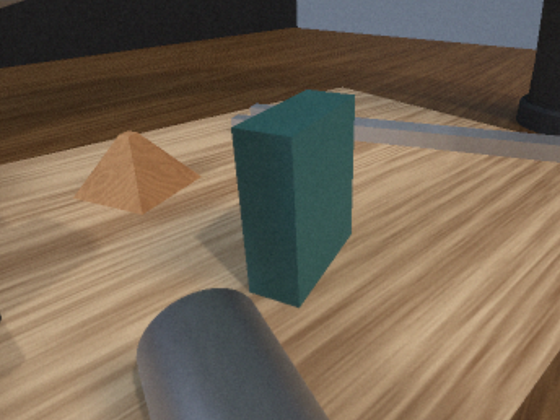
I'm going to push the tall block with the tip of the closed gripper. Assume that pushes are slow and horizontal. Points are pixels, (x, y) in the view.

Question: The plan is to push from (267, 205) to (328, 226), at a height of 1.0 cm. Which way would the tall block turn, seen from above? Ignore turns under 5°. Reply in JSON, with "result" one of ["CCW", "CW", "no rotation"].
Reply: {"result": "CW"}

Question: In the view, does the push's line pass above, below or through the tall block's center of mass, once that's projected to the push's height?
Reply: Above it

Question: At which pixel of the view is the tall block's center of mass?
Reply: (303, 191)

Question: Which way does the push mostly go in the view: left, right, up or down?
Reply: right
